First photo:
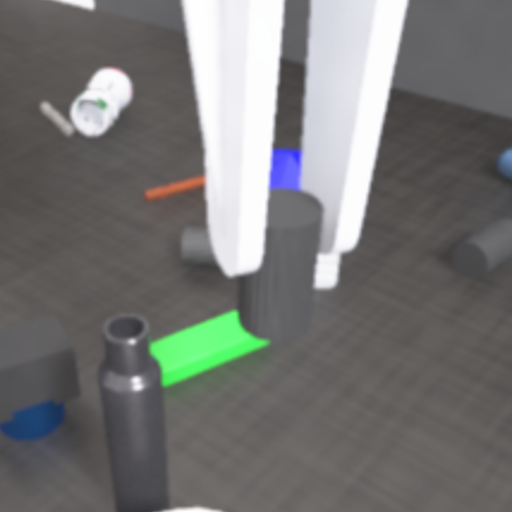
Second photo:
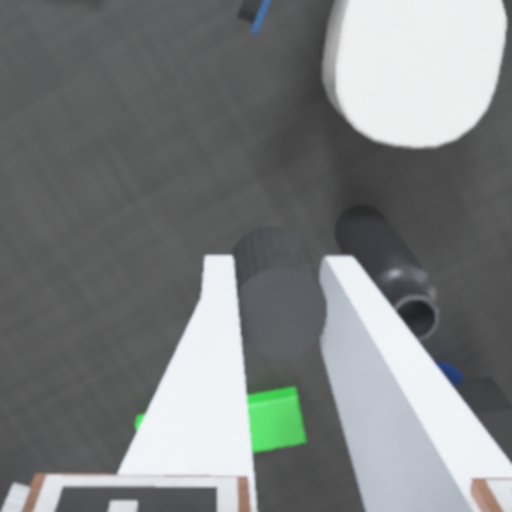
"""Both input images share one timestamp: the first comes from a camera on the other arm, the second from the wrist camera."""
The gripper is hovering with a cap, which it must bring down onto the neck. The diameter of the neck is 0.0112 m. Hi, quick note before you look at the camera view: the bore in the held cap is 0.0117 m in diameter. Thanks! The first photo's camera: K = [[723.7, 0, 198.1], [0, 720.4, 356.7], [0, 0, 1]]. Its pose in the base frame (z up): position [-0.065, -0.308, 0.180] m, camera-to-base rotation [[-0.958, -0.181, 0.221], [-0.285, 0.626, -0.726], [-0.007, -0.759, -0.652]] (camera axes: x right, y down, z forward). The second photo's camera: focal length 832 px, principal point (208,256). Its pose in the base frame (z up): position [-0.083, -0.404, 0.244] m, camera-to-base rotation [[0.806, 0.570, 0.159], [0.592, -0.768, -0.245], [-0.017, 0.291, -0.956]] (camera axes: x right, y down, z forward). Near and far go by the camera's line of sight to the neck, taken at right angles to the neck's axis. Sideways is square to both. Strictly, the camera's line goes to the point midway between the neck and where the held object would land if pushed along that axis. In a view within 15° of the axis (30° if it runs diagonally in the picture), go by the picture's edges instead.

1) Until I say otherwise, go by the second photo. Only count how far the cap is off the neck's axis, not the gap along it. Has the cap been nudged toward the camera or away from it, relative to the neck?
Toward it

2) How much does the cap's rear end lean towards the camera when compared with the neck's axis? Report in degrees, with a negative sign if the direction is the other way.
0

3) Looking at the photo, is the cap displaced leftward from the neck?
Yes

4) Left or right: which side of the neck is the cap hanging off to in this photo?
left

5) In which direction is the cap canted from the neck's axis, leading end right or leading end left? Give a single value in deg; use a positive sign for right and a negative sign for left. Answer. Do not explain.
-1

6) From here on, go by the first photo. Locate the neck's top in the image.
(126,327)

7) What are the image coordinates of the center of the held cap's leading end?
(273,319)

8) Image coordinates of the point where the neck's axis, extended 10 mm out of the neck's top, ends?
(122,293)

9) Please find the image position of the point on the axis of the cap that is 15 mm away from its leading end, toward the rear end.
(277,266)

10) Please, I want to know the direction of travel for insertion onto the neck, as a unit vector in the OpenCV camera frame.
[0.01, 0.76, 0.65]

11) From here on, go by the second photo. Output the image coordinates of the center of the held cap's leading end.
(269,264)

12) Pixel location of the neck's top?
(414,319)

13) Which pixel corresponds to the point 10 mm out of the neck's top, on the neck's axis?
(425,336)

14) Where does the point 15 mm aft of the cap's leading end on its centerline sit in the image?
(274,287)

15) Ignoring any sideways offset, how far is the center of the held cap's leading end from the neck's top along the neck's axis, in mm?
3.5 mm

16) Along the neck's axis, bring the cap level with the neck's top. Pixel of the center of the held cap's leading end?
(268,260)

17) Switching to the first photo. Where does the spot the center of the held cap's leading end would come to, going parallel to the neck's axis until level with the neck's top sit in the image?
(272,331)
